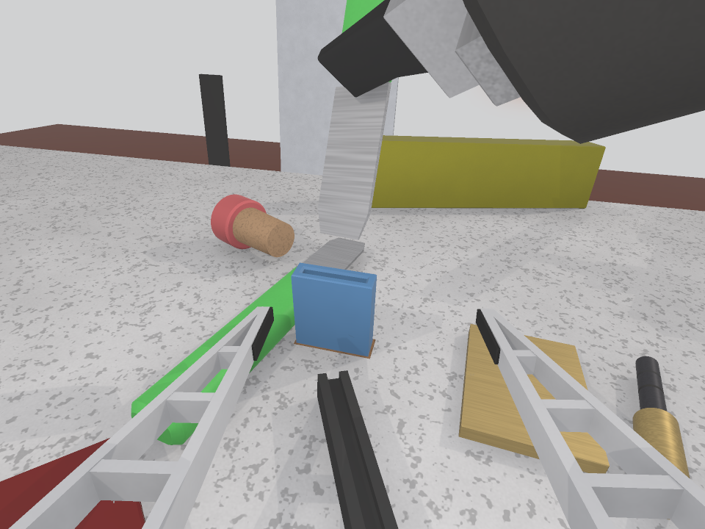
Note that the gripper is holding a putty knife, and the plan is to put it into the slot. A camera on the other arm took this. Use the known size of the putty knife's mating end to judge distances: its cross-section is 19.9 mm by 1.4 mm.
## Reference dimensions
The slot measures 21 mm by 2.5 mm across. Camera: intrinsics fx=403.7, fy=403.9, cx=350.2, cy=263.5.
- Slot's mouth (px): [334, 274]
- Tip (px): [339, 236]
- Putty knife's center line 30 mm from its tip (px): [353, 139]
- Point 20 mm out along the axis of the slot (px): [333, 218]
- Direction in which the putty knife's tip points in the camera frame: [-0.16, 0.98, 0.10]
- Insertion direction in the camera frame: [-0.02, 0.83, 0.56]

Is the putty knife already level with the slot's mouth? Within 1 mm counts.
No
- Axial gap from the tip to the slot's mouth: 11.4 mm
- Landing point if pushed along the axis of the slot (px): [338, 266]

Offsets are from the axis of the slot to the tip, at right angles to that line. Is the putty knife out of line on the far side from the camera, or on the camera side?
On the far side from the camera, 4.5 mm.

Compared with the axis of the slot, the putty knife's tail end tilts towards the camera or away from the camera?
Away

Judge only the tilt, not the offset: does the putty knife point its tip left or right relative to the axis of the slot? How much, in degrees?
Left, 9°

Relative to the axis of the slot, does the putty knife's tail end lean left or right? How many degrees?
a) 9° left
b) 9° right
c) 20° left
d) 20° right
b

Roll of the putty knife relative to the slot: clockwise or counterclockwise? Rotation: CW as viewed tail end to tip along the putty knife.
Clockwise
